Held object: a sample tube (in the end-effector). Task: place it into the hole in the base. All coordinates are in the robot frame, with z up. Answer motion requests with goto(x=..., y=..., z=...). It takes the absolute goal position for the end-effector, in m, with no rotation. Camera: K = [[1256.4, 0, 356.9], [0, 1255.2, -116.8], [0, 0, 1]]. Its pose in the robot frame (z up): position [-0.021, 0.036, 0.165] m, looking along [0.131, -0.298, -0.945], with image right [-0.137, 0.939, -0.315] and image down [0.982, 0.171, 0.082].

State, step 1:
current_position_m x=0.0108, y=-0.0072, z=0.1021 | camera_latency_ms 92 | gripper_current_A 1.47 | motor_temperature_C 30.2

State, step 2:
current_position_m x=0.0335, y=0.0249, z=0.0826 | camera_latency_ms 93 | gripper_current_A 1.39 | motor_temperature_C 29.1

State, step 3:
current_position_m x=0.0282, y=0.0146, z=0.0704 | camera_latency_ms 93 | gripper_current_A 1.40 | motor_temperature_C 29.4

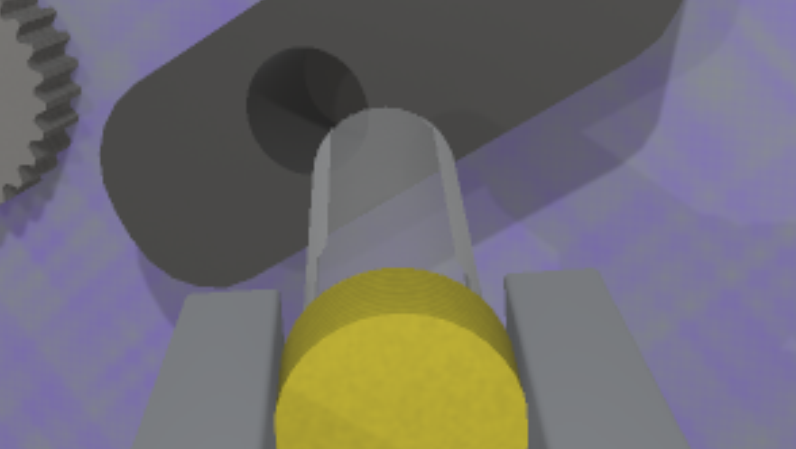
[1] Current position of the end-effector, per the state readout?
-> x=0.0282, y=0.0146, z=0.0704
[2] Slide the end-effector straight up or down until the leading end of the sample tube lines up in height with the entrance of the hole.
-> goto(x=0.0282, y=0.0146, z=0.0547)
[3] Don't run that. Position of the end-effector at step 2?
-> x=0.0335, y=0.0249, z=0.0826
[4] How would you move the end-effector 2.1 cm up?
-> goto(x=0.0282, y=0.0146, z=0.0914)
